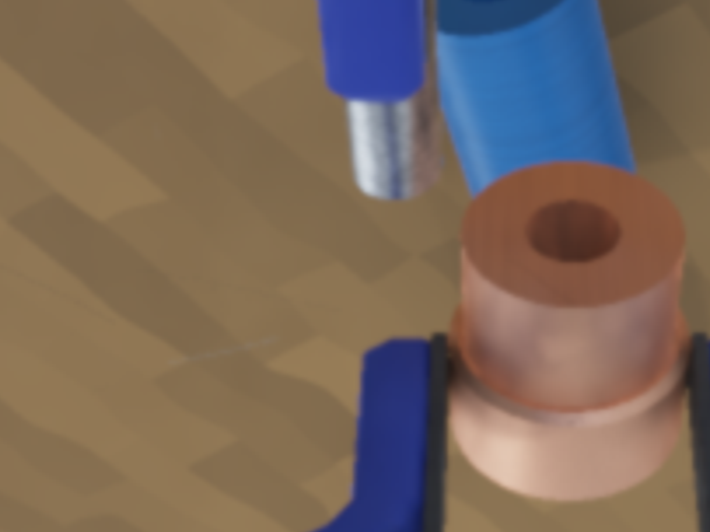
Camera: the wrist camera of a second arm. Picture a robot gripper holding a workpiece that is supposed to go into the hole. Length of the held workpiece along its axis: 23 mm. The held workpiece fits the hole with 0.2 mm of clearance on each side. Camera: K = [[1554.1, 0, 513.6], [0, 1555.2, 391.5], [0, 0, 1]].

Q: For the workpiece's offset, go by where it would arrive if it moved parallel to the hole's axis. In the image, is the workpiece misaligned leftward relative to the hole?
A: Yes
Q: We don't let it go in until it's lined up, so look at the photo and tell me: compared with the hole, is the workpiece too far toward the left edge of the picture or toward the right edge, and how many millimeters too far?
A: Toward the left edge, 15.1 mm
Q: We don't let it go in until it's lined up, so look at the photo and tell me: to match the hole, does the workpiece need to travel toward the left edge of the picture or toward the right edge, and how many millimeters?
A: Toward the right edge, 15.1 mm
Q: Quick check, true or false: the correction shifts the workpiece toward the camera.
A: True
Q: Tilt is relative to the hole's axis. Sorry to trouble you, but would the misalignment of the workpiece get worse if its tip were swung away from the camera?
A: Yes
